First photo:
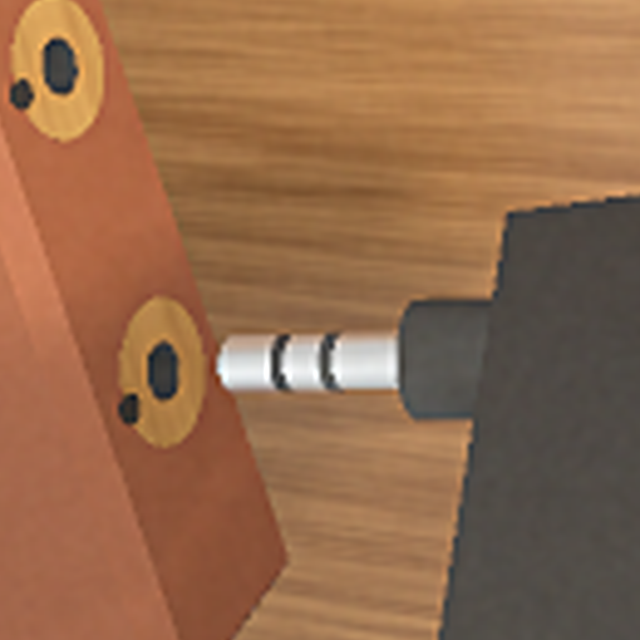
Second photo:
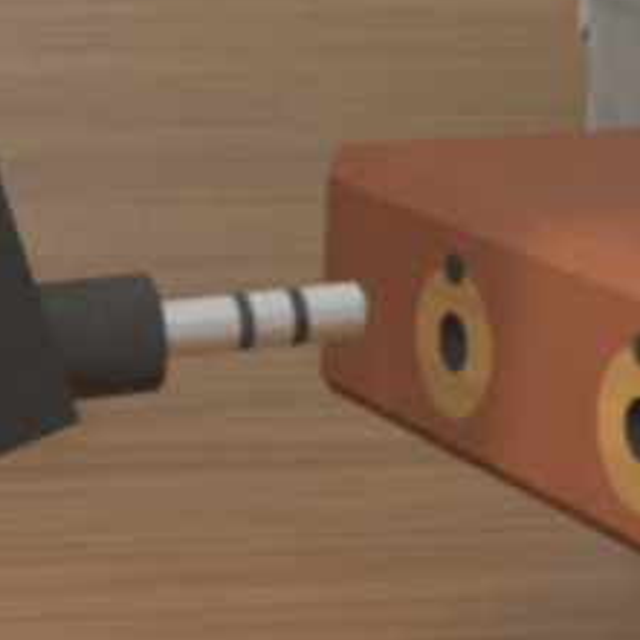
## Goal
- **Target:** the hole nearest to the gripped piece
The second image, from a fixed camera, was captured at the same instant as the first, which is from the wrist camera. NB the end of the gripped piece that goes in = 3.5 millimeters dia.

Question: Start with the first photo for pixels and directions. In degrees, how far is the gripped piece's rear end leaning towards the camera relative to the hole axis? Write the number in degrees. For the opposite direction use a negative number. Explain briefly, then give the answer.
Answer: If it were straight, the gripped piece would be seen about 56° from end-on
It's seen about 62° from end-on
Its rear end leans 62 - 56 = 6° further from the camera, so its tip points nearer to the camera
So: -6
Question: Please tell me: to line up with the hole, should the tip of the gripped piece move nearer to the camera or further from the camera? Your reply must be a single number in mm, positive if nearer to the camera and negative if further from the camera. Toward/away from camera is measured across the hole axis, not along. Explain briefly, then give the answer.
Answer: The first photo: tip at [225, 363], hole at [163, 371]
The second photo: tip at [362, 309], hole at [453, 342]
Let g be the gap along the axis, d the offset away from the first photo's camera, and s the offset downward in the first photo
s ≈ -0.1 mm
In the first photo it looks 4.1 mm out along the axis: 0.81 g + 0.58 d = 4.1
In the second photo it looks -2.5 mm across the axis (down is positive): 0.74 d - 0.67 s = -2.5
Solving: g = 7.5 mm, d = -3.5 mm
So: -3.5
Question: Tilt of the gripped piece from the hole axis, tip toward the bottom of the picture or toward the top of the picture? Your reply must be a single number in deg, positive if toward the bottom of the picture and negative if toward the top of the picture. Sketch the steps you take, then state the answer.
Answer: Tip at [225, 363]
10 mm back along its center line: [362, 361]
If it were straight, that would be at [354, 350]
The difference has a component of 11.6 px toward the bottom of the picture
At about 16.37 px/mm, that's 11.6 / 16.37 = 0.7 mm
Its rear end leans asin(0.7 / 10) = 4° that way, so its tip points toward the top of the picture
So: -4
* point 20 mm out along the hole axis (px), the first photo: [414, 345]
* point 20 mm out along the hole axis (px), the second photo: [168, 366]
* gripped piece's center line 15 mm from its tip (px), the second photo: [133, 333]
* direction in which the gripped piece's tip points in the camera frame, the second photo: [0.95, -0.10, 0.29]
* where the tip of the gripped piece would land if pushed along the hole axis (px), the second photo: [468, 301]
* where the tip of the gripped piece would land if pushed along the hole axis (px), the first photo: [133, 373]
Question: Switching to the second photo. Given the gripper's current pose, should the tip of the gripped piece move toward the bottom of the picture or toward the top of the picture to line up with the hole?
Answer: down
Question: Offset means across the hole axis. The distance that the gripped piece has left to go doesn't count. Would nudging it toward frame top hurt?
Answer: Yes
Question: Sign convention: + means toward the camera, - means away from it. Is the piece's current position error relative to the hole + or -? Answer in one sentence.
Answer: The error is +.
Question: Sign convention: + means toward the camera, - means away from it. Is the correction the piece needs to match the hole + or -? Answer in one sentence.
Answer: The correction is -.
